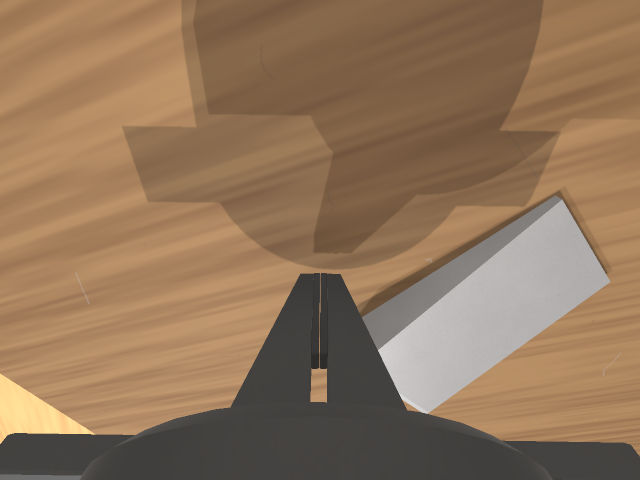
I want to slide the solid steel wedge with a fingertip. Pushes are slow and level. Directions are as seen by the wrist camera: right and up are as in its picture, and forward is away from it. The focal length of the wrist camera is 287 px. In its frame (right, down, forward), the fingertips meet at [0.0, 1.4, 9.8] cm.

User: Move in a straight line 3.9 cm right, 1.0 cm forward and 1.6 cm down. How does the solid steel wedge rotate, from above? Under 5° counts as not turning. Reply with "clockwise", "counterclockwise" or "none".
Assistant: none

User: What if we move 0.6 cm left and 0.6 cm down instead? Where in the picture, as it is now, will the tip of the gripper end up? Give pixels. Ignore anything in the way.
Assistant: [302, 299]
